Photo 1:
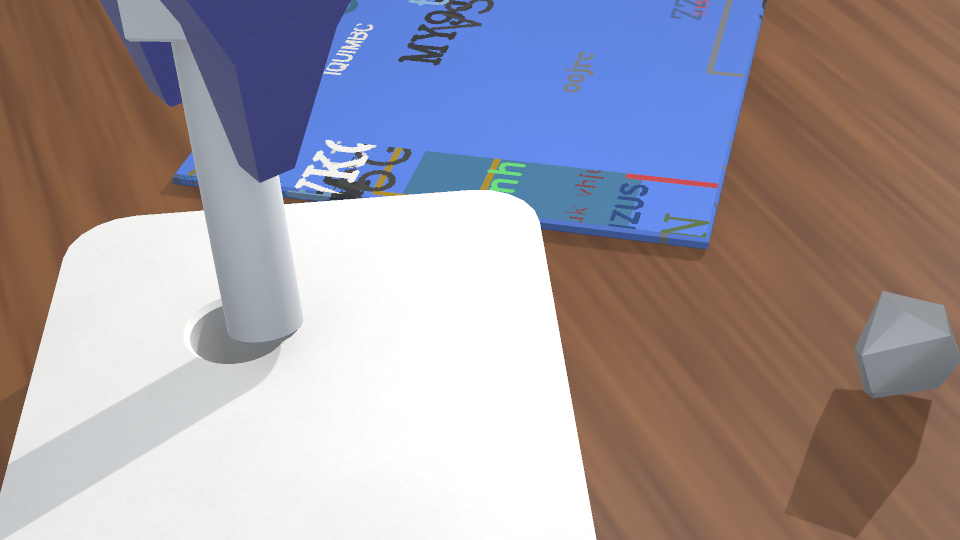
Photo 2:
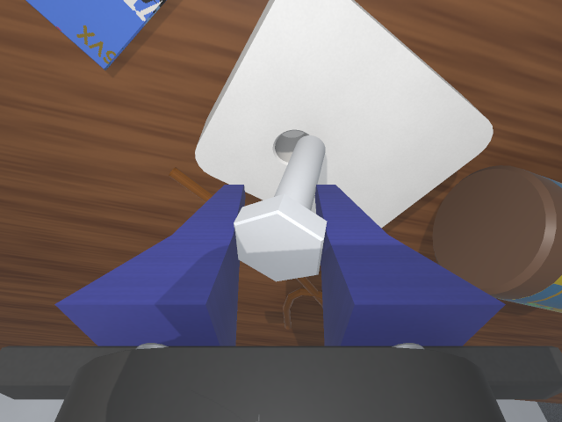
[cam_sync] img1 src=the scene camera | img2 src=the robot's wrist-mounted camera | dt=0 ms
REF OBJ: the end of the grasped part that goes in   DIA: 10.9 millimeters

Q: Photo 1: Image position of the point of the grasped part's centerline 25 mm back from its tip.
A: (237, 169)

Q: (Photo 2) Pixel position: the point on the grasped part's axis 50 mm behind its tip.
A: (279, 243)

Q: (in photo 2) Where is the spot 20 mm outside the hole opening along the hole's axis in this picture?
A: (296, 182)

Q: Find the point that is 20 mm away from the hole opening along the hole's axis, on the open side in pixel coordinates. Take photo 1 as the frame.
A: (216, 217)

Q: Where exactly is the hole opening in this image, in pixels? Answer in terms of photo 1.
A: (237, 328)

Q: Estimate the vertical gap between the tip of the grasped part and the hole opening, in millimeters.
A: 2.1 mm

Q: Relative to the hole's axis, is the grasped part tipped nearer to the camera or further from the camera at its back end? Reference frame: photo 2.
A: Nearer

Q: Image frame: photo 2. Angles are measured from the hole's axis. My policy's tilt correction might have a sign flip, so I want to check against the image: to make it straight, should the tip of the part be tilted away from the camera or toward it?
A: The tip should be tilted toward the camera.

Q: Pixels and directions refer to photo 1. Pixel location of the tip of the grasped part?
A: (267, 332)

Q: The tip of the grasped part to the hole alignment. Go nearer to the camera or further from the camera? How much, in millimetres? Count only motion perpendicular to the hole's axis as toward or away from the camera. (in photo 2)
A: Further, 0.9 mm

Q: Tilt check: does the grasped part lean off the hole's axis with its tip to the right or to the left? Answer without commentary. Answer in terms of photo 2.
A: Right

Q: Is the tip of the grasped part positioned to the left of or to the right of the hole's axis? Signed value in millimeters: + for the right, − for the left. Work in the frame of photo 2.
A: 6.3

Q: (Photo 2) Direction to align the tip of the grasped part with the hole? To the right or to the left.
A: Left

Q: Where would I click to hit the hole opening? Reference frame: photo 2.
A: (293, 148)

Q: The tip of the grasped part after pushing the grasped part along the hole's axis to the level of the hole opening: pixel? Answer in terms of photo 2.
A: (310, 144)

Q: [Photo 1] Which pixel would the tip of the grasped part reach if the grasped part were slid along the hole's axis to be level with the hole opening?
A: (269, 343)

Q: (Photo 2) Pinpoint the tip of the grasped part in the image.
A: (310, 147)

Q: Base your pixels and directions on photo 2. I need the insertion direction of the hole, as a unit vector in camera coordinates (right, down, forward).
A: [0.00, -0.69, 0.73]
